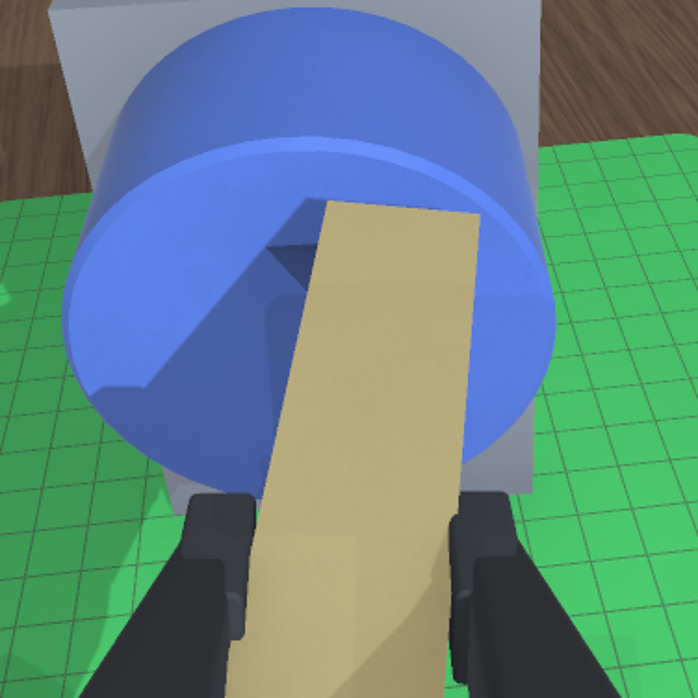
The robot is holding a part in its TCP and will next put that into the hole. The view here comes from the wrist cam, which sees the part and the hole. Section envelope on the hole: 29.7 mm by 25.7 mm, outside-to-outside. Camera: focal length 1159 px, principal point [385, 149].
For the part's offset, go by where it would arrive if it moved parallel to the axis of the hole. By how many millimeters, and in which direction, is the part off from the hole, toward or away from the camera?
17.0 mm toward the camera
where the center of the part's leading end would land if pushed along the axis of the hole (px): [400, 203]
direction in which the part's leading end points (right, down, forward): [0.11, -0.66, 0.75]
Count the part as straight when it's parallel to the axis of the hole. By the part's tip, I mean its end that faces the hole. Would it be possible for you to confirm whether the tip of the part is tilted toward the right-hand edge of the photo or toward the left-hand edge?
It is tilted toward the right-hand edge.
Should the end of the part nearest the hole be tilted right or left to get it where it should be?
left
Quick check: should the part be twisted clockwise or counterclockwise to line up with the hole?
counterclockwise
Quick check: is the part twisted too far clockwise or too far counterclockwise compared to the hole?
clockwise
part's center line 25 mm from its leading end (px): [385, 353]
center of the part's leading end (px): [402, 238]
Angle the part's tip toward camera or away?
away
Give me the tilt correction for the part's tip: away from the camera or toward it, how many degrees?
Away from the camera, 7°
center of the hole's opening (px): [350, 277]
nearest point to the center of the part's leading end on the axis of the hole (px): [350, 314]
